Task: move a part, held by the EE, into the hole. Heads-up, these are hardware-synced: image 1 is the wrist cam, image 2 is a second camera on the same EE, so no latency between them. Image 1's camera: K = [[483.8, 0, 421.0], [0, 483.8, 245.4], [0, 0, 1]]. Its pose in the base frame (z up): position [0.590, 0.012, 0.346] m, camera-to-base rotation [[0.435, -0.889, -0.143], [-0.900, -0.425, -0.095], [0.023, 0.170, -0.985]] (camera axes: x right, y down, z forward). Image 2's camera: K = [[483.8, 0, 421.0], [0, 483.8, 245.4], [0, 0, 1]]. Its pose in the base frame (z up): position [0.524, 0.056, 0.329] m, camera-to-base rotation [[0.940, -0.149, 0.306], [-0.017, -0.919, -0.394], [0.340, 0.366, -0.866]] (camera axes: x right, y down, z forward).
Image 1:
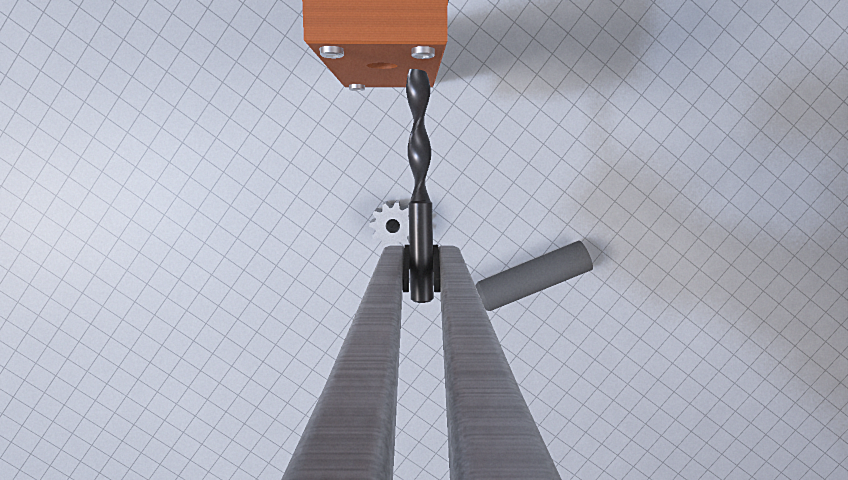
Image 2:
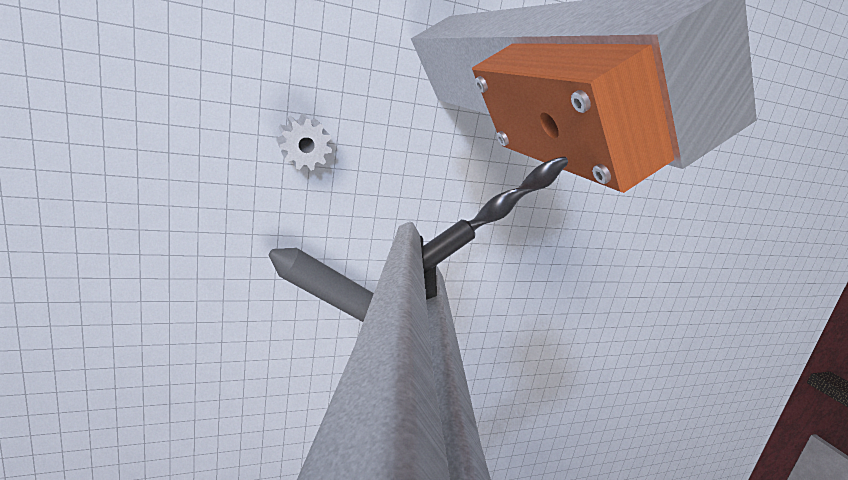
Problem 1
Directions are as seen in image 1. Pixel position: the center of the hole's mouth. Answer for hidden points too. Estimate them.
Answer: (381, 65)

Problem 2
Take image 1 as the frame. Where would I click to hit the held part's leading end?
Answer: (417, 71)

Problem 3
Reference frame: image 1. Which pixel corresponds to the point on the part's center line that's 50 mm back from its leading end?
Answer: (421, 252)

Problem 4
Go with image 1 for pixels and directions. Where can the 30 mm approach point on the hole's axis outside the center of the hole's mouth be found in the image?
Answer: (383, 172)

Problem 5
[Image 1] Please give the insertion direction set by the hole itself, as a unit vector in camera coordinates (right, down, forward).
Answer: [0.00, -0.99, -0.17]

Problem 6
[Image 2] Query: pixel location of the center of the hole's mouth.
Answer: (549, 125)

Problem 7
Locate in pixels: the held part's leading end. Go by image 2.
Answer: (563, 162)

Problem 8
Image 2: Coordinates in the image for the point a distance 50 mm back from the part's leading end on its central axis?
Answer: (428, 256)

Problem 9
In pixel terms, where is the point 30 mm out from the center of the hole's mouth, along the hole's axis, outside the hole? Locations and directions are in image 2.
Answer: (466, 177)

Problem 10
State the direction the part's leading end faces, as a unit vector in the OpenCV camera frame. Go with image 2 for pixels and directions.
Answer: [0.81, -0.56, 0.14]

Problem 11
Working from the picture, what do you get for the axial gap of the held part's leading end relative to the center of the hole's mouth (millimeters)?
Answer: 2.4 mm

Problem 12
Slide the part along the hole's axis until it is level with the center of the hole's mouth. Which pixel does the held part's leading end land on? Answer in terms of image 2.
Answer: (569, 158)

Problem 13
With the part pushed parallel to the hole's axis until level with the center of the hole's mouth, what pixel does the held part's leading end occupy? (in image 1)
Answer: (417, 61)

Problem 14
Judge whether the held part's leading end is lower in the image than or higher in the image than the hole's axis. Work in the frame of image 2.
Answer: Lower

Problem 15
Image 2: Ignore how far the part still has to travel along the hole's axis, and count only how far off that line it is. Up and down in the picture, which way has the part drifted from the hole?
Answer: Down

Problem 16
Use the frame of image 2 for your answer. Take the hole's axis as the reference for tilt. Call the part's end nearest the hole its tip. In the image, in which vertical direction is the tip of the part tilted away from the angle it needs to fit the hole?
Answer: Up

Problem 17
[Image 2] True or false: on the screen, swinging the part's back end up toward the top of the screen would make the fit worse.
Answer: False

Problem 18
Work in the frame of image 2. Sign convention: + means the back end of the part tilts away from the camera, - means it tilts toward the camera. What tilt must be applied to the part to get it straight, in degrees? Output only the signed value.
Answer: +2

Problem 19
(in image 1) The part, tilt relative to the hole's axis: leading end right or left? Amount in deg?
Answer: Left, 1°

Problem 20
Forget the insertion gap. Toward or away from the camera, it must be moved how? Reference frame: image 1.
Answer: Away from the camera
